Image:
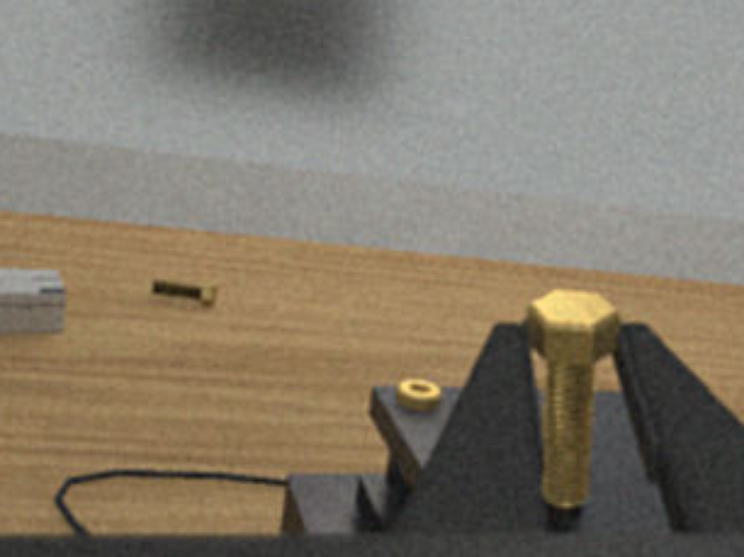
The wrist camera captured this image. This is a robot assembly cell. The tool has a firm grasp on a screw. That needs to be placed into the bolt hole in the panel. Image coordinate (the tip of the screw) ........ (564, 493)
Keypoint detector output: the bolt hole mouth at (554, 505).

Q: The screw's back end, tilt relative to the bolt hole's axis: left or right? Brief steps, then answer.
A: Tip at (564, 493)
20 mm back along its center line: (571, 349)
If it were straight, that would be at (595, 340)
The difference has a component of 21.7 px left
At about 8.62 px/mm, that's 21.7 / 8.62 = 2.5 mm
Its back end leans asin(2.5 / 20) = 7° that way, so its tip points right
Final answer: left
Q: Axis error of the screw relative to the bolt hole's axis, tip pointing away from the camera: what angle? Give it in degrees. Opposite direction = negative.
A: 11
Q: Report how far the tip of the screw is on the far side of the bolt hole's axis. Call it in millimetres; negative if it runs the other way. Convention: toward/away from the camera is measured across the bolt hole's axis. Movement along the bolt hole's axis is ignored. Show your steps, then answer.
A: Tip at (564, 493), bolt hole at (554, 505)
Gap along the axis ≈ 0.8 mm
Pushed straight in, it lands at (563, 498)
Its miss has a component of 9.3 px farther from the camera
Scale that way ≈ 3.75 px/mm
Offset = 9.3 / 3.75 = 2.5 mm
Final answer: 2.5
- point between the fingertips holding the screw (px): (569, 335)
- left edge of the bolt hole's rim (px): (525, 499)
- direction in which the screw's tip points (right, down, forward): [0.00, 0.93, 0.37]
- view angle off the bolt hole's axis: 63 degrees
